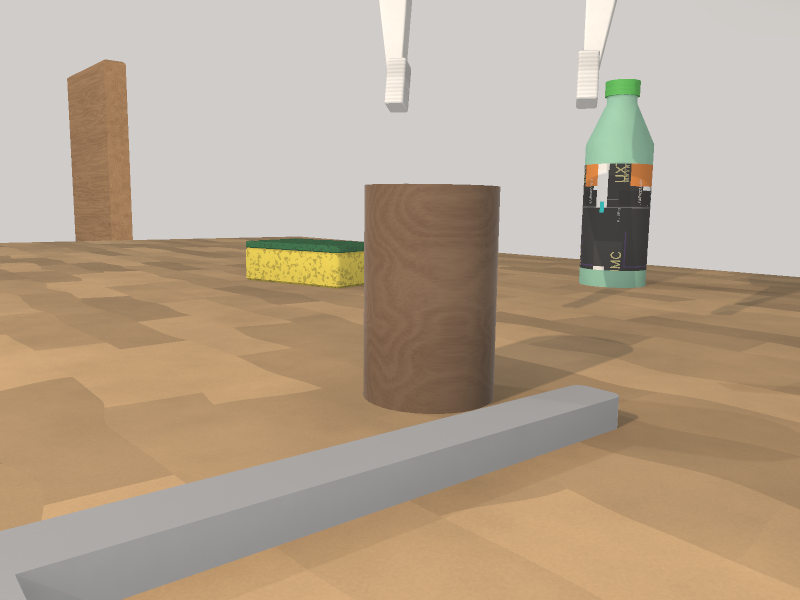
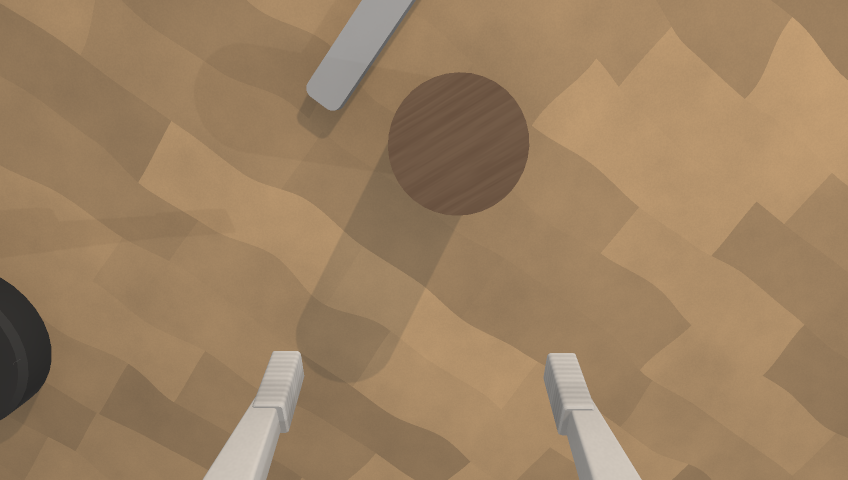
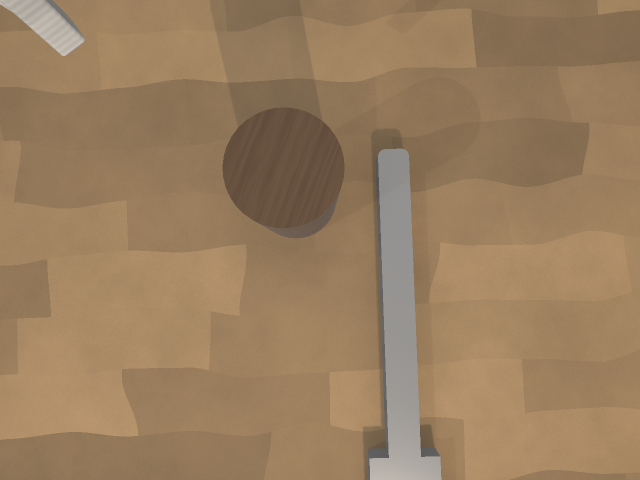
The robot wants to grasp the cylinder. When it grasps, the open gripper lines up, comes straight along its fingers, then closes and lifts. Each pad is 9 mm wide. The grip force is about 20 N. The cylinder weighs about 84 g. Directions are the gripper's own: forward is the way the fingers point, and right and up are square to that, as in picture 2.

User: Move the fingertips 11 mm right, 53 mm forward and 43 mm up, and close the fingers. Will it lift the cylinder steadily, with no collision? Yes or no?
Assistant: Yes
